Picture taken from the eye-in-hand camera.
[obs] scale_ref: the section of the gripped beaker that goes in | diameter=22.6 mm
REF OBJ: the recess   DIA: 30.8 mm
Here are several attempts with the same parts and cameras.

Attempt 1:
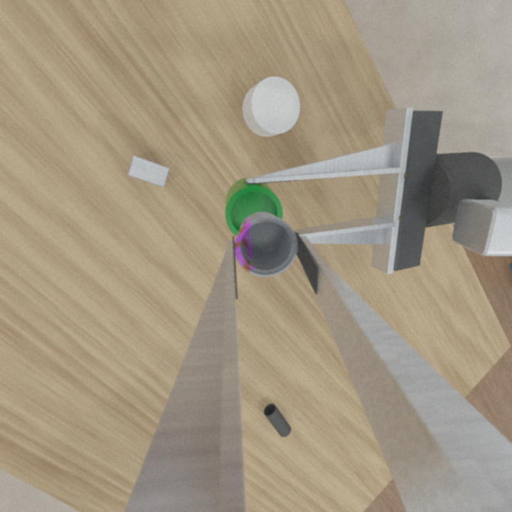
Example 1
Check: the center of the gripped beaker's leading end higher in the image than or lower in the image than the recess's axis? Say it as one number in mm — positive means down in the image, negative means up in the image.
-3

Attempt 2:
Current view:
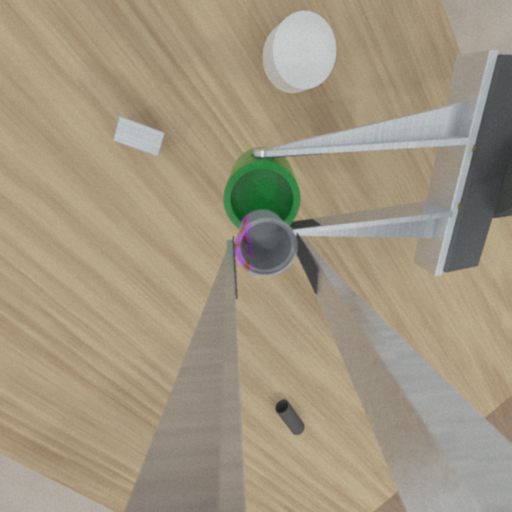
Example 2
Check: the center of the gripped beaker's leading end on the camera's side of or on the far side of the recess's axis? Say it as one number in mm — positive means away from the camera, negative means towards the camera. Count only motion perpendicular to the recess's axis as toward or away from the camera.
15

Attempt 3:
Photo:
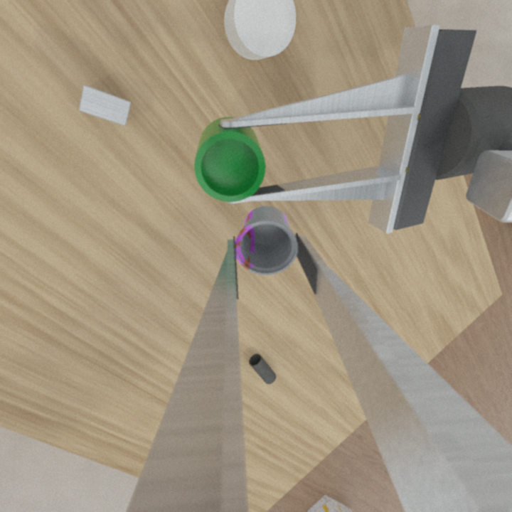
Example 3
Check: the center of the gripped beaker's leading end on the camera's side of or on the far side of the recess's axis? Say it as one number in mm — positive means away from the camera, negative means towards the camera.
24
